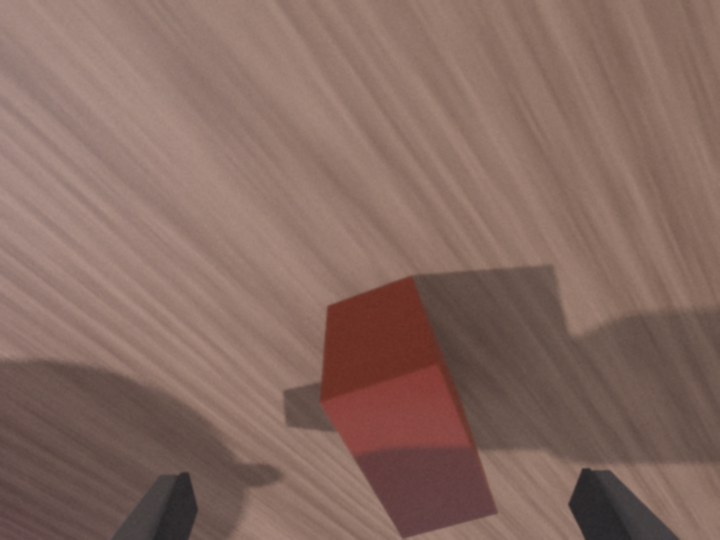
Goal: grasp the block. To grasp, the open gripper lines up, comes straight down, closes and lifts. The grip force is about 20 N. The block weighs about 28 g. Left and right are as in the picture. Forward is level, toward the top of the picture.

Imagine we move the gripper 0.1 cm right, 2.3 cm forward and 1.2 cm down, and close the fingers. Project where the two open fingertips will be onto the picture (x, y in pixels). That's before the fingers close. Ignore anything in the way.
(199, 379) and (578, 378)

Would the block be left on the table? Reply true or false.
false

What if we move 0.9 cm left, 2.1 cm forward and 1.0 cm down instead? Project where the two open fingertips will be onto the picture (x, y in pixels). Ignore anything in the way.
(150, 390) and (535, 389)

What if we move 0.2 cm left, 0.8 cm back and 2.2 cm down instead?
(216, 439) and (523, 437)

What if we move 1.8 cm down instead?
(216, 428) and (542, 425)

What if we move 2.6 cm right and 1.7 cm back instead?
(312, 531) and (658, 525)
